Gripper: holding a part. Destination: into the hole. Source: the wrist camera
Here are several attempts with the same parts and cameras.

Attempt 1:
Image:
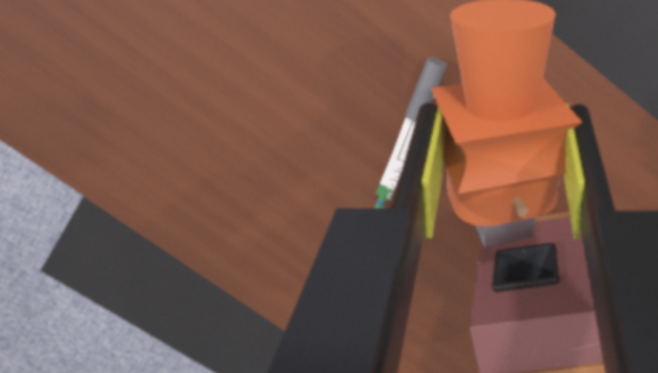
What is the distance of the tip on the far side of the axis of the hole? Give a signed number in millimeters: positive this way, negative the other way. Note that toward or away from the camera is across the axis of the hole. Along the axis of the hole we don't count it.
-6.1
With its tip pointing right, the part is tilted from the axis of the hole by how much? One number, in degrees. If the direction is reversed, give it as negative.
-10
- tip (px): (501, 226)

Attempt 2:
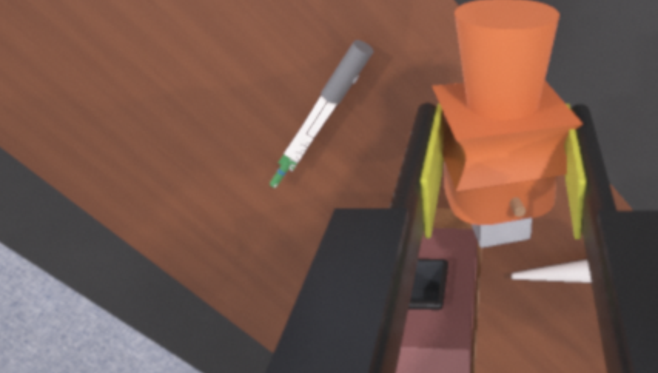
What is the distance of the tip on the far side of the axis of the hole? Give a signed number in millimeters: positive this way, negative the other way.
-4.5
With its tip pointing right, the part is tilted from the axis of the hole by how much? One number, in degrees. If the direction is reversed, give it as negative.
0
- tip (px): (497, 227)

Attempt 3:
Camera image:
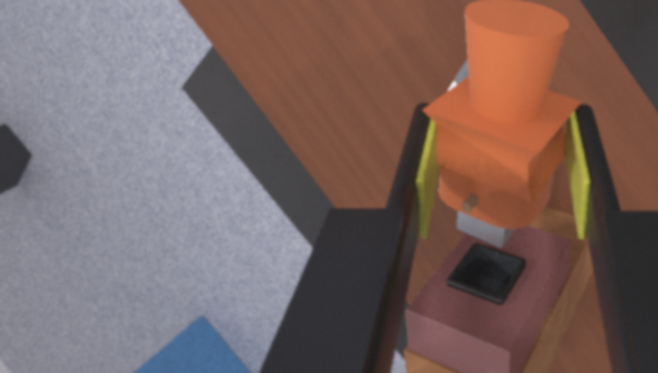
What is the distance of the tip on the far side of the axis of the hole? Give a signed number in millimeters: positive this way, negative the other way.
-6.7
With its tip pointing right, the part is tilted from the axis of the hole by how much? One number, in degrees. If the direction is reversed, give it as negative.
-6
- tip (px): (490, 224)

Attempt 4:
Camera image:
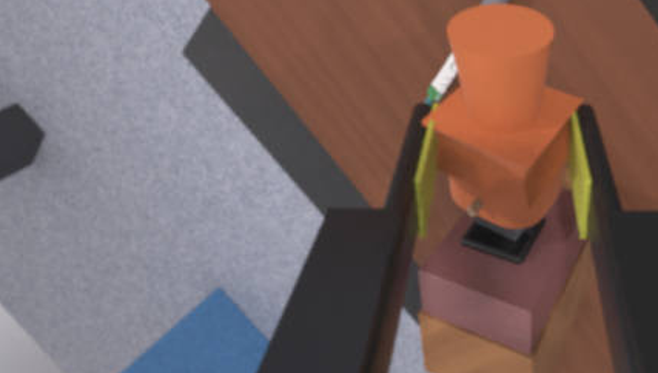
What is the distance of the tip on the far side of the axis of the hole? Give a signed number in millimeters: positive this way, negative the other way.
2.3
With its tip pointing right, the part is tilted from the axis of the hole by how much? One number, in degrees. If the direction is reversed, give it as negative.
1
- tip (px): (507, 215)

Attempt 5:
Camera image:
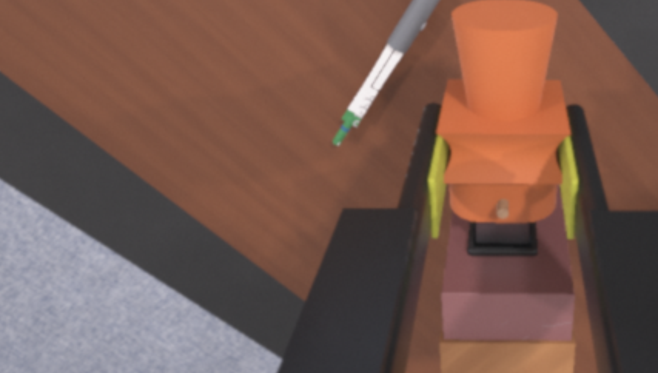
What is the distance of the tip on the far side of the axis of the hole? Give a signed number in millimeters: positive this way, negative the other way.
0.0
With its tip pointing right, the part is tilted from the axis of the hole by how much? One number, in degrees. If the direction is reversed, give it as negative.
0
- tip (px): (502, 226)

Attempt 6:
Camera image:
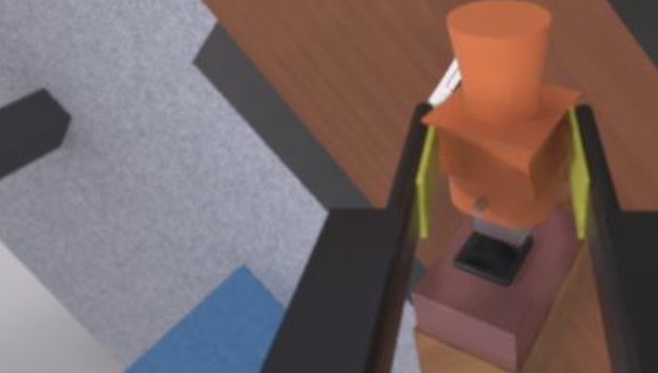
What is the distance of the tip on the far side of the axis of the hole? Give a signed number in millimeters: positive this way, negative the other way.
-5.9
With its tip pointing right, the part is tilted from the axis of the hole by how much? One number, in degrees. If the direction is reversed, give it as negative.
0
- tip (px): (509, 223)
